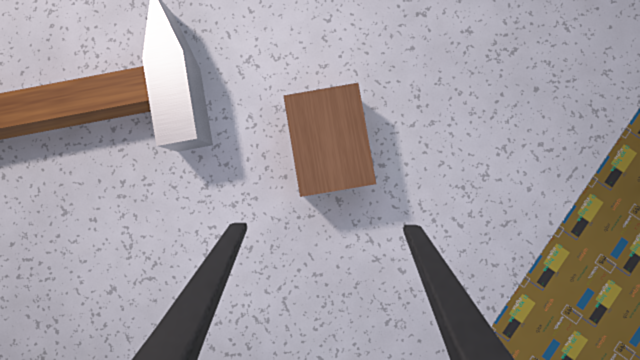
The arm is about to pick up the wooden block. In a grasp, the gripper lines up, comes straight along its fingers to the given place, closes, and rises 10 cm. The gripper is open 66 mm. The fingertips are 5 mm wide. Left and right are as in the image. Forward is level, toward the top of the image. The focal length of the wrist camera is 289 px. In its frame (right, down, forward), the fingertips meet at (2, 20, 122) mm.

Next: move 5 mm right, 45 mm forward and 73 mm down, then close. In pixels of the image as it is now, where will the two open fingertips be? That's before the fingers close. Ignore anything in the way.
(283, 148) and (380, 148)

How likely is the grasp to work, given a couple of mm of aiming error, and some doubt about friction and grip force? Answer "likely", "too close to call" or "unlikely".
unlikely

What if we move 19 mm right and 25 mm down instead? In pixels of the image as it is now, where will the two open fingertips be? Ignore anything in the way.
(296, 220) and (426, 221)

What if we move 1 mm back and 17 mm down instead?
(256, 223) and (393, 224)
